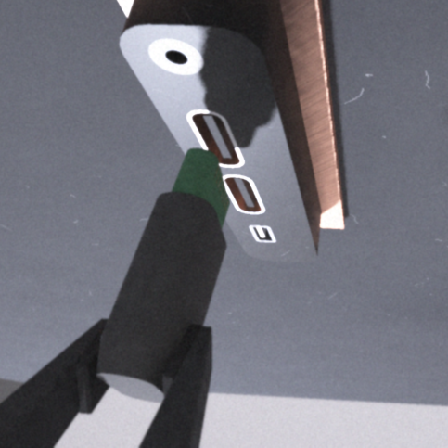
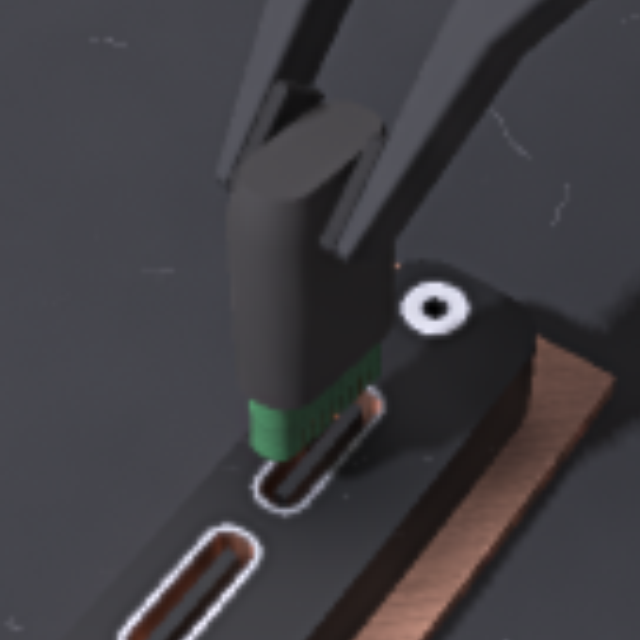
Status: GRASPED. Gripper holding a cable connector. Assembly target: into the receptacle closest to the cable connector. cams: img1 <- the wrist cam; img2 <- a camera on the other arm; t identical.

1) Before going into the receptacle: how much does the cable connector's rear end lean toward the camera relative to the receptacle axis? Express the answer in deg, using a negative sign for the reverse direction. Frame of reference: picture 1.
5

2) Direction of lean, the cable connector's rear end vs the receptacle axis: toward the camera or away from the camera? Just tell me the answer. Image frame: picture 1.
toward

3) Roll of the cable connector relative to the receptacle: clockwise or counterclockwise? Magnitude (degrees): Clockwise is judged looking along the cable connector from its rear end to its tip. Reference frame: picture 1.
clockwise, 4 degrees

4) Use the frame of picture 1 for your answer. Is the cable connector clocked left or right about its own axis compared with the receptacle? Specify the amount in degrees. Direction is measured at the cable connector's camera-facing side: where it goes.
right, 4 degrees

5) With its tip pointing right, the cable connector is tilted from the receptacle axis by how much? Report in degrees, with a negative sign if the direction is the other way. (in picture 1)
6
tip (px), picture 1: [210, 178]
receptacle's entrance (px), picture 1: [217, 141]
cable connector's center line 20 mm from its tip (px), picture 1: [182, 258]
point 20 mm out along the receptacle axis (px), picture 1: [200, 220]
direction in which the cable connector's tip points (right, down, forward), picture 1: [0.14, -0.82, 0.56]
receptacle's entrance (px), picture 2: [319, 446]
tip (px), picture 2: [317, 407]
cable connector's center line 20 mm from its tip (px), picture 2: [315, 303]
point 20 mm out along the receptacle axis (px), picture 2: [314, 364]
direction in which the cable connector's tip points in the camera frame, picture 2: [0.06, 0.76, 0.64]
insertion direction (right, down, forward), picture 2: [0.09, 0.67, 0.74]
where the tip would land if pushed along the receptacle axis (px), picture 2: [320, 446]
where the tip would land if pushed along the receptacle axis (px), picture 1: [217, 141]
